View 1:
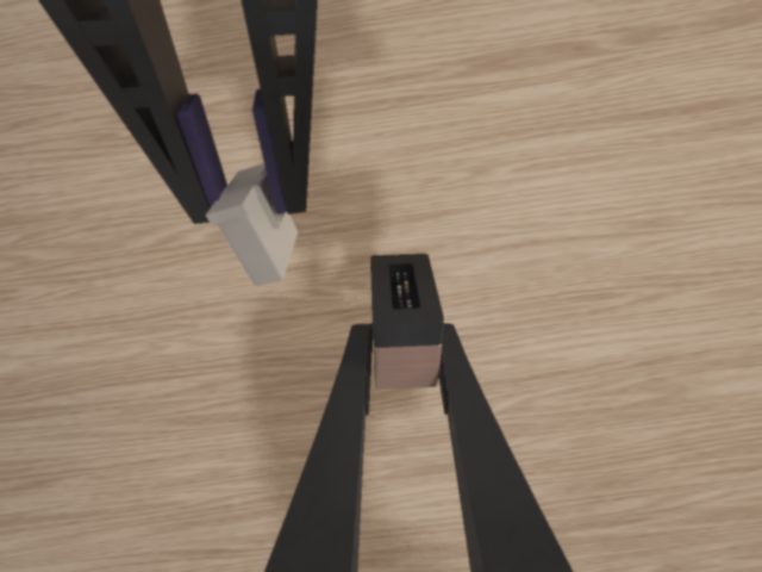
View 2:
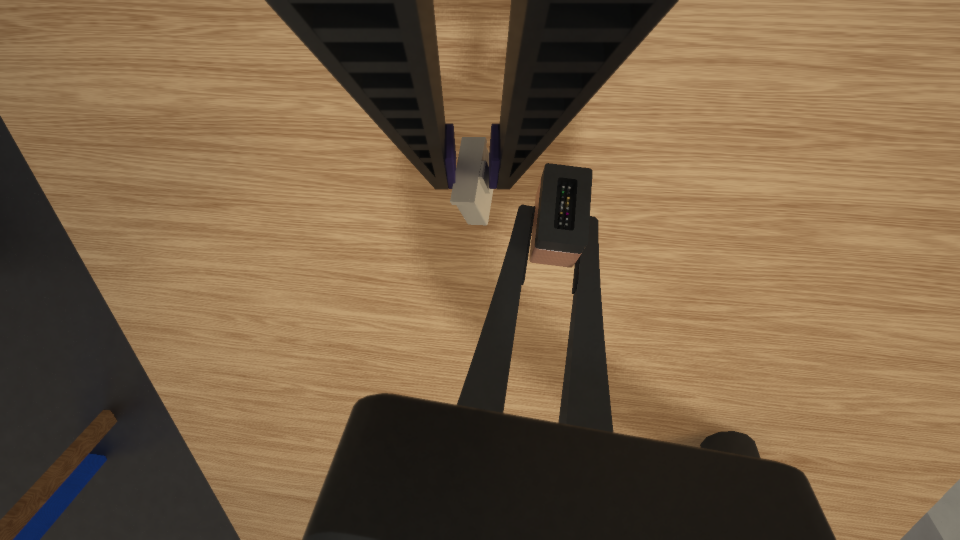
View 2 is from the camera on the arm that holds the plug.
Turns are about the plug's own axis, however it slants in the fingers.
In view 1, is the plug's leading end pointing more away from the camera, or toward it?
away
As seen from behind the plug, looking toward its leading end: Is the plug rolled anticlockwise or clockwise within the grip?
clockwise
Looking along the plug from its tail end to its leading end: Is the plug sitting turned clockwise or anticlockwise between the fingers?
clockwise
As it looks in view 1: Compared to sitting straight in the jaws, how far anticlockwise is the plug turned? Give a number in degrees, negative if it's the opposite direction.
-9
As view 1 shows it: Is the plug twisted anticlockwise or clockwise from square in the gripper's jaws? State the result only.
clockwise
